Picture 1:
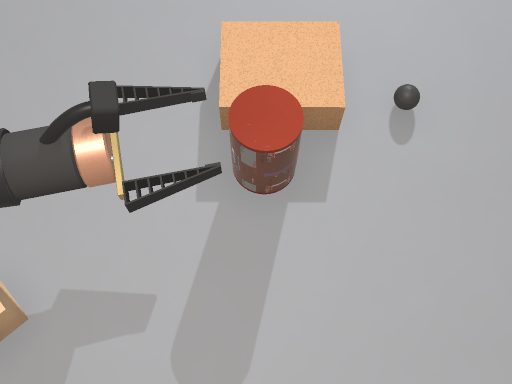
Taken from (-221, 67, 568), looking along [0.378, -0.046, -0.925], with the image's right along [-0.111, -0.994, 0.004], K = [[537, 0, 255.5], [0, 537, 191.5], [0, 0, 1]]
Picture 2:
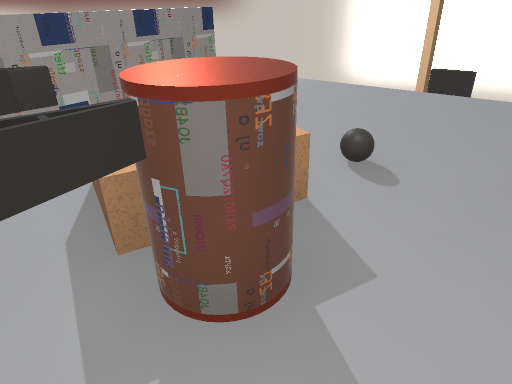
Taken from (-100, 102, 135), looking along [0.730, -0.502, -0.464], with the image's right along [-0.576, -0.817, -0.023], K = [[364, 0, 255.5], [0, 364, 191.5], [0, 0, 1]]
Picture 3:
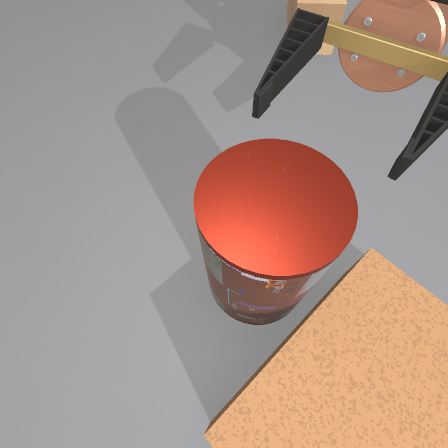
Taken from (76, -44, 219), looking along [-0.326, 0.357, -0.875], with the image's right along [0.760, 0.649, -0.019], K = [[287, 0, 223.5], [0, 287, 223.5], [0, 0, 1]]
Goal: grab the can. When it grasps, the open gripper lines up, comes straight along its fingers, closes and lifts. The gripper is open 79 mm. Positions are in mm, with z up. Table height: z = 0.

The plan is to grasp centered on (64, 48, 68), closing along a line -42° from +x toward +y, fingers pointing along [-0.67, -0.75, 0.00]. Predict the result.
It slips out as the fingers close.
